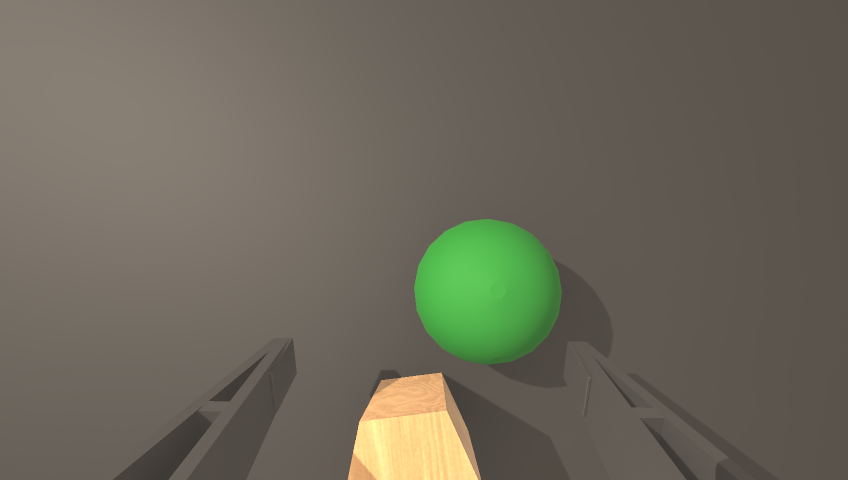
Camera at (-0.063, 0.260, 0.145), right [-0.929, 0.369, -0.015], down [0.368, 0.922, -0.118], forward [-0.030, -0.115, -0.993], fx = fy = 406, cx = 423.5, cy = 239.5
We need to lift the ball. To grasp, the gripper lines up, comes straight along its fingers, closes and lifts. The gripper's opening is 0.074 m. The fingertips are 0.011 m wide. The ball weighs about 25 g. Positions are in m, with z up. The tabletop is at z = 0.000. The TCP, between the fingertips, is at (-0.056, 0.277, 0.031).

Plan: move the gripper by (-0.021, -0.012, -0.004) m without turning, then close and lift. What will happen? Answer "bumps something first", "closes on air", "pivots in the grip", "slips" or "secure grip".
secure grip

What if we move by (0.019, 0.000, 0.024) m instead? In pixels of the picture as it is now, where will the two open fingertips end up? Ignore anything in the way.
(172, 408) and (519, 414)

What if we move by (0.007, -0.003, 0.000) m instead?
(268, 355) and (537, 358)
